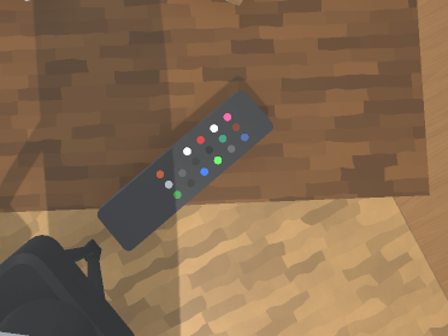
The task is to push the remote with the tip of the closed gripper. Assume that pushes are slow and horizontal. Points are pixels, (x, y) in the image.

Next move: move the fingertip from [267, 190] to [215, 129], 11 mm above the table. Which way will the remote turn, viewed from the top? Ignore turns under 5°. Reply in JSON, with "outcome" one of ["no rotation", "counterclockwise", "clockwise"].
{"outcome": "counterclockwise"}
